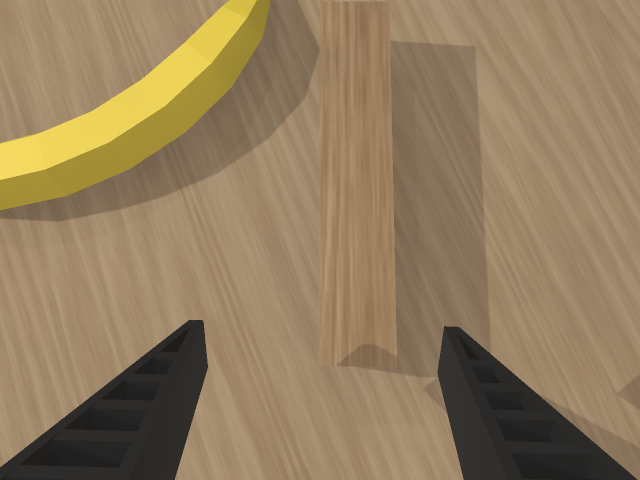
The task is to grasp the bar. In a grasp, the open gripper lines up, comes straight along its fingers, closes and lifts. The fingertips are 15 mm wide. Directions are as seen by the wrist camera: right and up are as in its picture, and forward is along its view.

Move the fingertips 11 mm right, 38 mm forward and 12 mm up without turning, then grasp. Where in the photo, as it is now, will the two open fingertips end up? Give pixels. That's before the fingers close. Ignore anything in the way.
[263, 285] and [446, 290]

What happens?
It's held firmly, and lifts cleanly.
